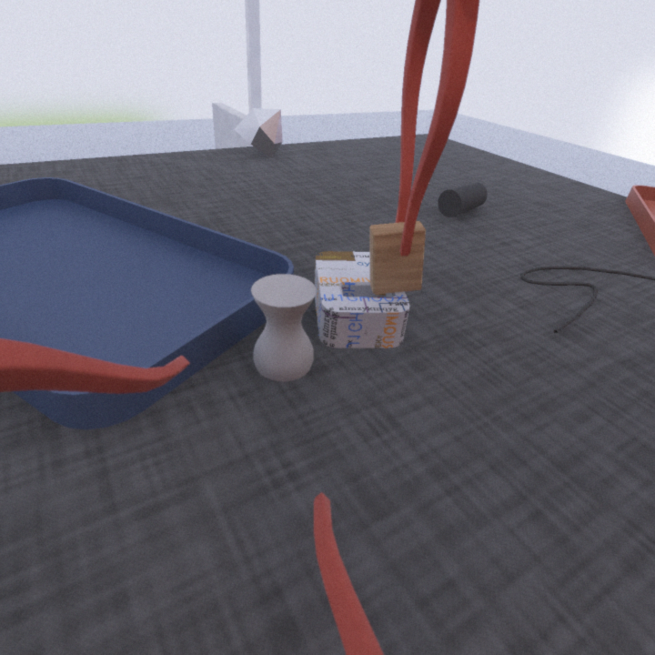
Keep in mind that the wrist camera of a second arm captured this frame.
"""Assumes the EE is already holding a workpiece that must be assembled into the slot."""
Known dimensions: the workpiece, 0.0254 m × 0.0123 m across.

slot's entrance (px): (366, 289)
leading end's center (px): (395, 286)
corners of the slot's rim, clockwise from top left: (340, 282), (388, 283), (394, 296), (343, 295)
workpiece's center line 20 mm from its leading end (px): (396, 252)
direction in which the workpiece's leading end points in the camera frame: [0.06, 0.81, 0.58]
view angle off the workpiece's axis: 59°
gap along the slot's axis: 0.29 cm
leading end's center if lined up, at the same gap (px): (367, 284)
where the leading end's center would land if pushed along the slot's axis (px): (394, 291)

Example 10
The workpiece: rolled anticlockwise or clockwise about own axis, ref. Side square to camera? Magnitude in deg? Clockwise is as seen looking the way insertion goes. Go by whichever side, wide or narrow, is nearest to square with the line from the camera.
13° anticlockwise

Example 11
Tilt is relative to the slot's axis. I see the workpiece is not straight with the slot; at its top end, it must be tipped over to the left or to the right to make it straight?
It must be tipped to the right.

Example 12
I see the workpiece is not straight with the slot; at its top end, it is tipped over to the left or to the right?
It is tipped to the left.
